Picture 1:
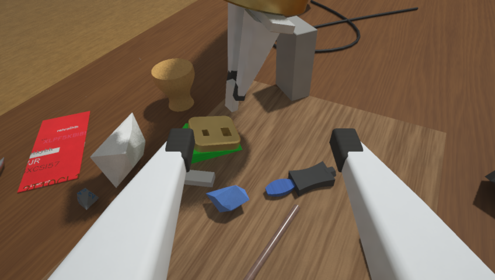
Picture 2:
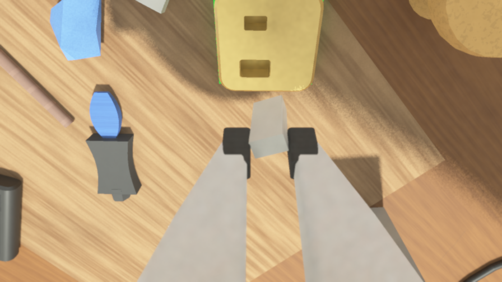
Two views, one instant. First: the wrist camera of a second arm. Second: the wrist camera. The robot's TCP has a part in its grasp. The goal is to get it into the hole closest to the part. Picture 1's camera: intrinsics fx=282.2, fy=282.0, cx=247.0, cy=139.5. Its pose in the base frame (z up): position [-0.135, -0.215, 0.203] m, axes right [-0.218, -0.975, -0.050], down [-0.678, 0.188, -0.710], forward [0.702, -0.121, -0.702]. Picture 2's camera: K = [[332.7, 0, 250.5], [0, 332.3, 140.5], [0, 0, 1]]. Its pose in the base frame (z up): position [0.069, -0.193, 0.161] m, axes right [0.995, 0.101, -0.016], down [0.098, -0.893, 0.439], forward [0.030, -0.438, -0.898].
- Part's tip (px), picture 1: (231, 107)
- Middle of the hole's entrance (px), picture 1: (226, 131)
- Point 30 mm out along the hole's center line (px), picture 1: (230, 106)
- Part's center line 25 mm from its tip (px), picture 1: (233, 85)
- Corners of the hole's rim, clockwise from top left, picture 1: (220, 127), (228, 127), (232, 135), (223, 136)
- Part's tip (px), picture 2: (270, 106)
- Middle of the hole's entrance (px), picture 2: (255, 69)
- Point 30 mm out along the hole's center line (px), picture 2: (254, 107)
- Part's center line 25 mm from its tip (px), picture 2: (268, 141)
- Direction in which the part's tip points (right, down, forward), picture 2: [0.06, -0.56, 0.82]
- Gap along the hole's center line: 24 mm
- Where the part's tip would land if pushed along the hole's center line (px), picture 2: (268, 76)
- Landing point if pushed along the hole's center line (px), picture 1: (227, 127)
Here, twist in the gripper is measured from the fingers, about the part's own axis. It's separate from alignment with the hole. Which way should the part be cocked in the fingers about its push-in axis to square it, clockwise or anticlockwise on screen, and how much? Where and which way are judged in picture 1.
clockwise, 19°
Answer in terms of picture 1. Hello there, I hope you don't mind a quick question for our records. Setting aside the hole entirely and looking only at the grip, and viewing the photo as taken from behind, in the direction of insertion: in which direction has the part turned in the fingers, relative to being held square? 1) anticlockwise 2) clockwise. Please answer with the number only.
1
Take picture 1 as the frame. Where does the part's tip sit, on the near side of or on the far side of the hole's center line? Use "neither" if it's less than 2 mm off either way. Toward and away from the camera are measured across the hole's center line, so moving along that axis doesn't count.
Far side
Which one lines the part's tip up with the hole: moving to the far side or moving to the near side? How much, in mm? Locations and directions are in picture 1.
Near side, 7 mm
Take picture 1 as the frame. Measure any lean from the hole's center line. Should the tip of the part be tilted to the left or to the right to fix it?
The tip should be tilted to the left.
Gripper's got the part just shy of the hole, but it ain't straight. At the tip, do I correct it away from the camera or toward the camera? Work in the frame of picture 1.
Toward
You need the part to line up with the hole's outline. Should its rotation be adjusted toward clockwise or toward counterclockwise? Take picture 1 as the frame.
It should be adjusted toward clockwise.
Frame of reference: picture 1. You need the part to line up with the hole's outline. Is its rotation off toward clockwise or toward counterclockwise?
It's off toward counterclockwise.
